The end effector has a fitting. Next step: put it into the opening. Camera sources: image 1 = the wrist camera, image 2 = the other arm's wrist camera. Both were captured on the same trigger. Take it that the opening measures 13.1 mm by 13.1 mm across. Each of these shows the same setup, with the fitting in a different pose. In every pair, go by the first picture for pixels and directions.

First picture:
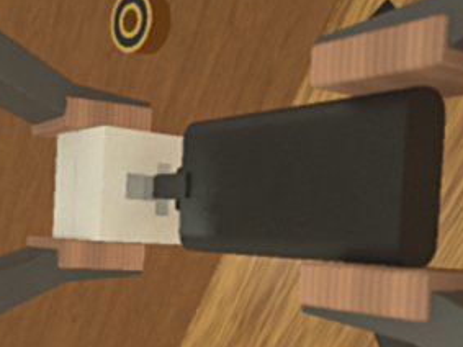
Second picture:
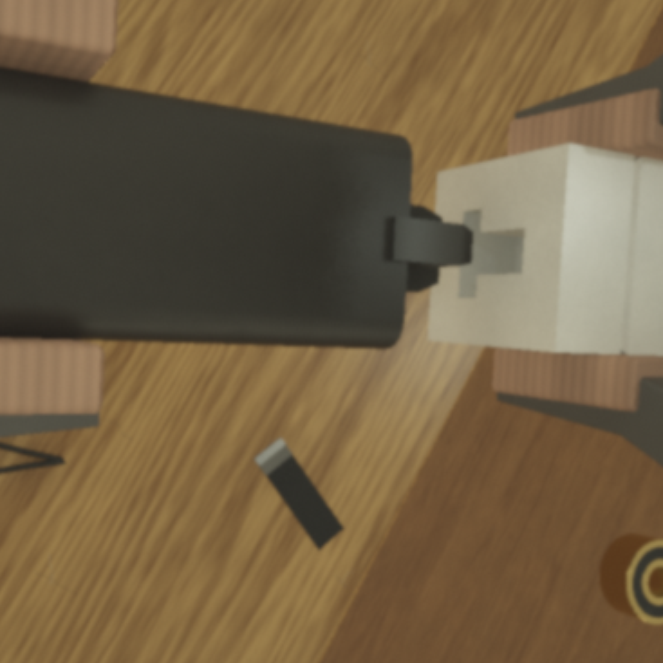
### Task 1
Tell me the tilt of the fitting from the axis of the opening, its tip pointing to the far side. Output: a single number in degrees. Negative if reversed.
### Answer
0

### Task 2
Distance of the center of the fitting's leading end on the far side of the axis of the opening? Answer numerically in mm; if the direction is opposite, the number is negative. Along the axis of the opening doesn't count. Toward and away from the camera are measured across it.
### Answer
1.9

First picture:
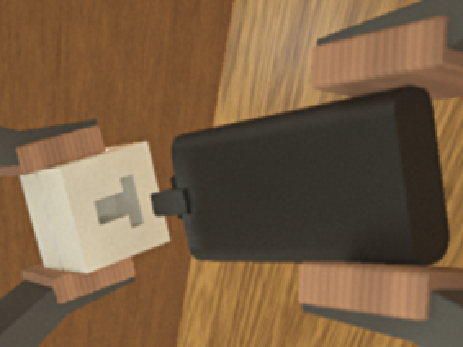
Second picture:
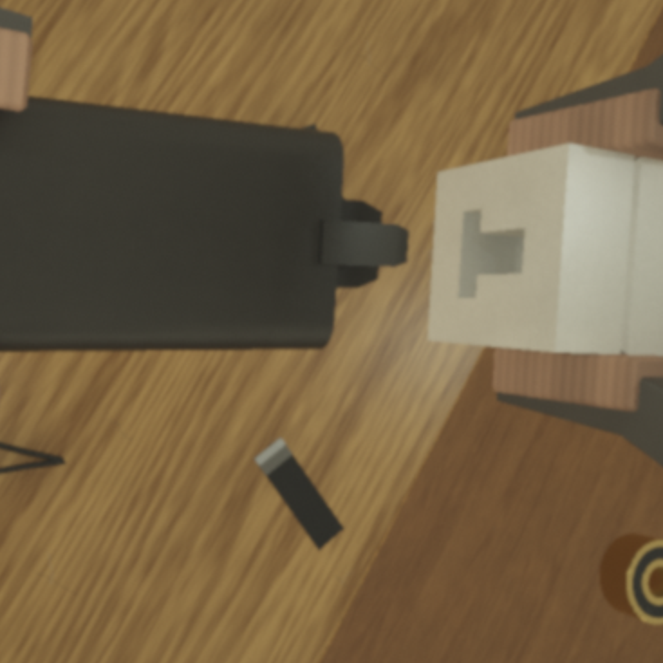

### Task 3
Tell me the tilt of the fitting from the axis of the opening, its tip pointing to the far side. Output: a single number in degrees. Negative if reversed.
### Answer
-1

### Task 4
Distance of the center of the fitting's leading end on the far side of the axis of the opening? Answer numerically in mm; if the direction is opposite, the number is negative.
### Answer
4.4

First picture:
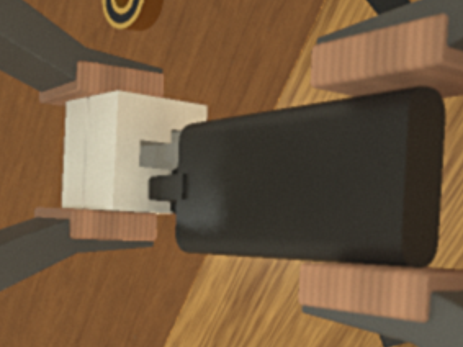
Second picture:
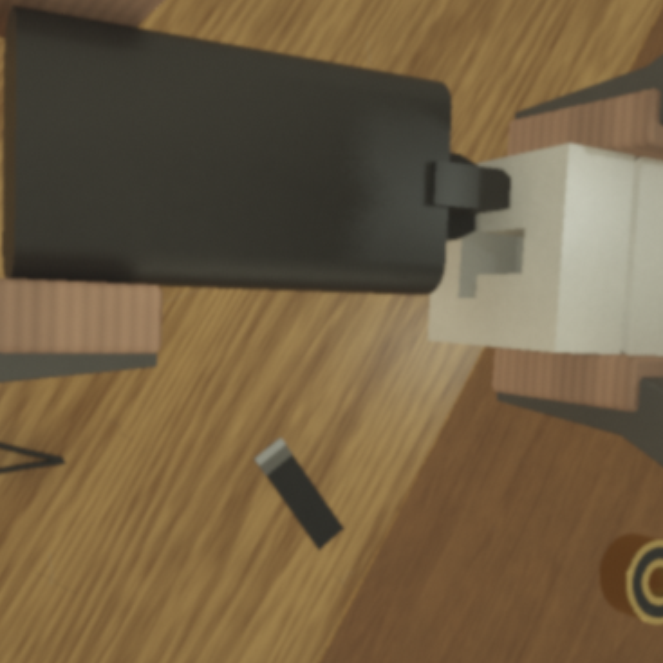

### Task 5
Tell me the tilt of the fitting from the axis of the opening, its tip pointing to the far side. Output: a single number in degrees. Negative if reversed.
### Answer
0

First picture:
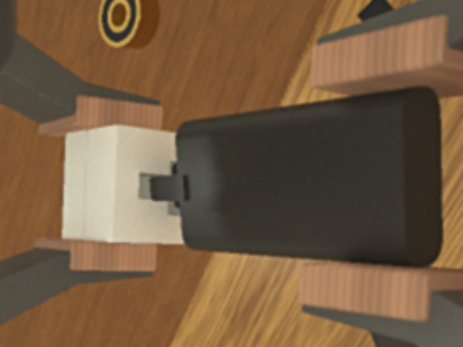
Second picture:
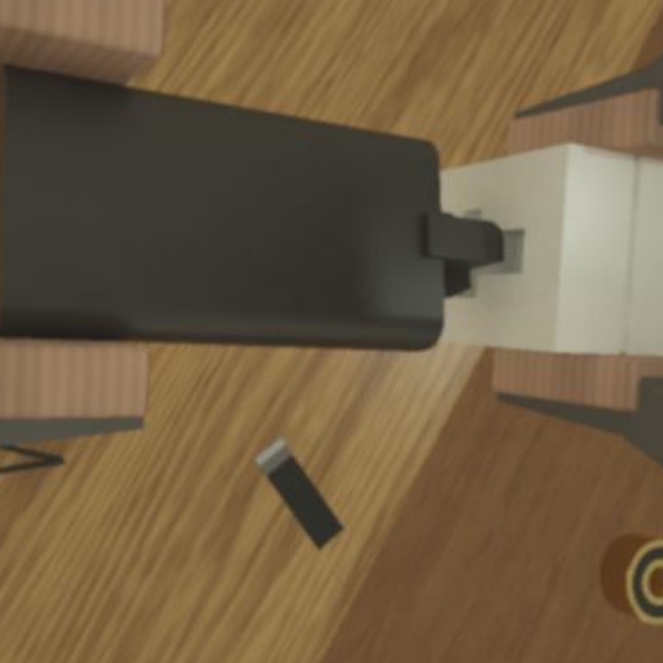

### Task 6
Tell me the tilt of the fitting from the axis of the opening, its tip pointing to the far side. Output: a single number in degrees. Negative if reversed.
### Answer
1

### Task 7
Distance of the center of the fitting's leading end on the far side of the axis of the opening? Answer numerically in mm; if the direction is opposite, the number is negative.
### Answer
0.2
